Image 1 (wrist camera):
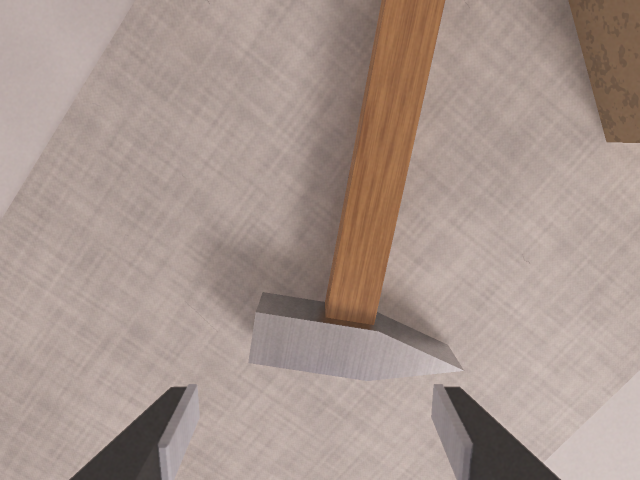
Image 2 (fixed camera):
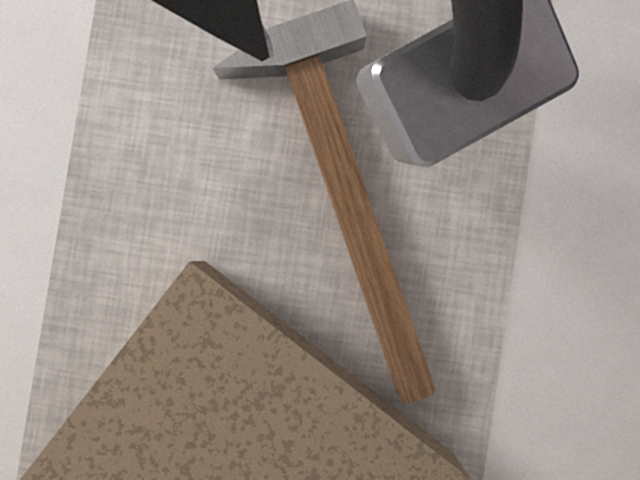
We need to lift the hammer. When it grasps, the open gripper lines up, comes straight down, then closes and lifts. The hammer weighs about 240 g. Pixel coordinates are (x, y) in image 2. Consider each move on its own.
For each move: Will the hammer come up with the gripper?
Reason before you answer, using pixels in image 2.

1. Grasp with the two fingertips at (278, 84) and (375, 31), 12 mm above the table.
Way in: clear.
The fingers overlap it by 8 mm from their tips.
Width at the pads: 45 mm
Once gripped, the pads press on it about 10° from head-on.
Weight: about 240 g
Center of mass: (309, 69), 12 mm horizontally from the middle of where it's gripped
The pads can hold that.
Answer: Yes.

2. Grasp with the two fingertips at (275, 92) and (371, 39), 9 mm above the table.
Way in: clear.
The fingers overlap it by 11 mm from their tips.
Width at the pads: 45 mm
Once gripped, the pads press on it about 10° from head-on.
Weight: about 240 g
Center of mass: (309, 69), 13 mm horizontally from the middle of where it's gripped
The pads can hold that.
Answer: Yes.

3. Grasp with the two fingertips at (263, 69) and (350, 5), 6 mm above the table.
Way in: a finger hits the hammer at (263, 66).
Answer: No.

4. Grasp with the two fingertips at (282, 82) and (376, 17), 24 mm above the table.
Way in: clear.
Between the pads: nothing. They close 3 mm short of it.
Answer: No.

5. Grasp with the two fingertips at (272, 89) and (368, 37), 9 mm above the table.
Way in: clear.
The fingers overlap it by 11 mm from their tips.
Width at the pads: 45 mm
Once gripped, the pads press on it about 10° from head-on.
Weight: about 240 g
Center of mass: (309, 69), 12 mm horizontally from the middle of where it's gripped
The pads can hold that.
Answer: Yes.
